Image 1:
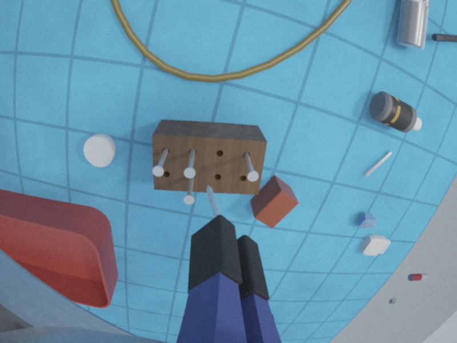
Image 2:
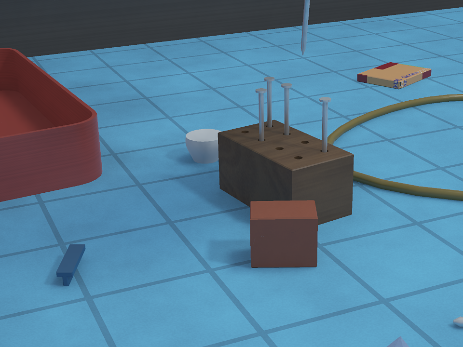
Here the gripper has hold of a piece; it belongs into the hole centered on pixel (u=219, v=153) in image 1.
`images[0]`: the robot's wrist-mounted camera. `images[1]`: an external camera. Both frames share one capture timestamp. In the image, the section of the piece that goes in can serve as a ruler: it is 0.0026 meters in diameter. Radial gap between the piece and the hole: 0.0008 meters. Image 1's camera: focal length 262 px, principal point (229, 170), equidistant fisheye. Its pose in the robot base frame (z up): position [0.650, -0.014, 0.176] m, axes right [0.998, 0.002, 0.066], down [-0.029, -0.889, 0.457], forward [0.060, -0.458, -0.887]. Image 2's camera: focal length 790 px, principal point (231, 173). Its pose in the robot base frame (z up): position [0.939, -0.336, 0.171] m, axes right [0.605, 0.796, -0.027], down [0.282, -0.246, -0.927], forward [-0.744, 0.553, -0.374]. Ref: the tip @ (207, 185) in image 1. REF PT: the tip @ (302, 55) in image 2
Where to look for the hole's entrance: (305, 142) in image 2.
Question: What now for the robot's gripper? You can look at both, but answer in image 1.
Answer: Tilt the piece's back end 9° left and 3° to the near side, pivoting on its tip. Shift the piece 7 mm right and 4 mm to the far side. Then guide it straight in.

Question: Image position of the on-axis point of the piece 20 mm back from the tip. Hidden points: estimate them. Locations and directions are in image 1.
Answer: (216, 213)

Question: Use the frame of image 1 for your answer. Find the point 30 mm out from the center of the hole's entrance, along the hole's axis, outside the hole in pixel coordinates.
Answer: (221, 177)

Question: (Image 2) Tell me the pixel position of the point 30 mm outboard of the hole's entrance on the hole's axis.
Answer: (305, 85)

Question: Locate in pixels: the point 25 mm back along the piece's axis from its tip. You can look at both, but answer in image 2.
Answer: (306, 7)

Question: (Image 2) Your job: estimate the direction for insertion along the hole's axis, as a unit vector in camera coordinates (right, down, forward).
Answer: [0.03, 0.93, 0.37]

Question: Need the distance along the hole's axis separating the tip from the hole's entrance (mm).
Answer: 44 mm

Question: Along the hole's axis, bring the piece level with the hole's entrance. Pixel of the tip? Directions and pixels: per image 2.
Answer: (302, 137)

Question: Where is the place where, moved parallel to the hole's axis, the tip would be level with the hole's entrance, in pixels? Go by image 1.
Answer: (208, 147)

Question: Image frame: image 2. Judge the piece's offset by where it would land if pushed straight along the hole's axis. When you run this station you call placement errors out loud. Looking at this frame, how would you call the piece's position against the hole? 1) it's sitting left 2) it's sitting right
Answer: 1

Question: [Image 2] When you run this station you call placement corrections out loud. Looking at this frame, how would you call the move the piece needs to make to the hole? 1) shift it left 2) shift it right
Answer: 2
